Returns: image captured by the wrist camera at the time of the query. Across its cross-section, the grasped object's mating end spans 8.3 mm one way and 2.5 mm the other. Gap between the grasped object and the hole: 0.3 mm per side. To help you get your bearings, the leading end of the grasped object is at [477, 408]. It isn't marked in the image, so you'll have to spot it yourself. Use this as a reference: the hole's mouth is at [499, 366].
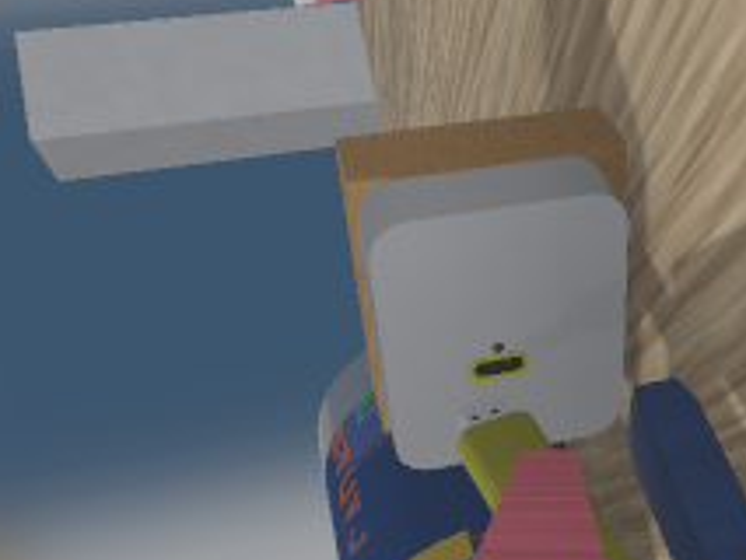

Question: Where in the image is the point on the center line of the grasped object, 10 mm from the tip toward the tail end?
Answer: [501, 444]
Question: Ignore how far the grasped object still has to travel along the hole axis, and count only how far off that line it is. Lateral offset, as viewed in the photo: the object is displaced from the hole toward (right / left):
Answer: Left
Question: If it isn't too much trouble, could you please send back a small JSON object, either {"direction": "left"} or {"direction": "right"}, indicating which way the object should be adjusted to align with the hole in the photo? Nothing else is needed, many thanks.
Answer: {"direction": "right"}
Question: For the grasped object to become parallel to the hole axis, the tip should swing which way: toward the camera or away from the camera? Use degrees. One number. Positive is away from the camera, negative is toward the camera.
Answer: 3.2
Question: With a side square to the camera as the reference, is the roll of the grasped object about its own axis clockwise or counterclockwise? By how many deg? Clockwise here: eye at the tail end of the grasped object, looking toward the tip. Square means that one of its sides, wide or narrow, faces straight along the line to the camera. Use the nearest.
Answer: Clockwise, 21.1°
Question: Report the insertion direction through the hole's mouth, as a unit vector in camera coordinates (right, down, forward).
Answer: [-0.33, -0.59, 0.74]
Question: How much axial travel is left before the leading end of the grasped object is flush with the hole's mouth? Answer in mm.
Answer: 7.0 mm
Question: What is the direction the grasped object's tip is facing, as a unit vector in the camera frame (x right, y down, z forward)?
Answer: [-0.49, -0.56, 0.67]
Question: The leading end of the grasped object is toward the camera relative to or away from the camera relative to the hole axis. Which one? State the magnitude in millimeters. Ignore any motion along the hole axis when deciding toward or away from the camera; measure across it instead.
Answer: Away, 1.0 mm
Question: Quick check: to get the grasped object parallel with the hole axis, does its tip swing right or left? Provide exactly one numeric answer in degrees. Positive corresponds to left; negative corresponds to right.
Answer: -9.2
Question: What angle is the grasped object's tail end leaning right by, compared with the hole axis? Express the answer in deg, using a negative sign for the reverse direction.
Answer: 9.2
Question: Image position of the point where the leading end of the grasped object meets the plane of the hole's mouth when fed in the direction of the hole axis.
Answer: [468, 382]
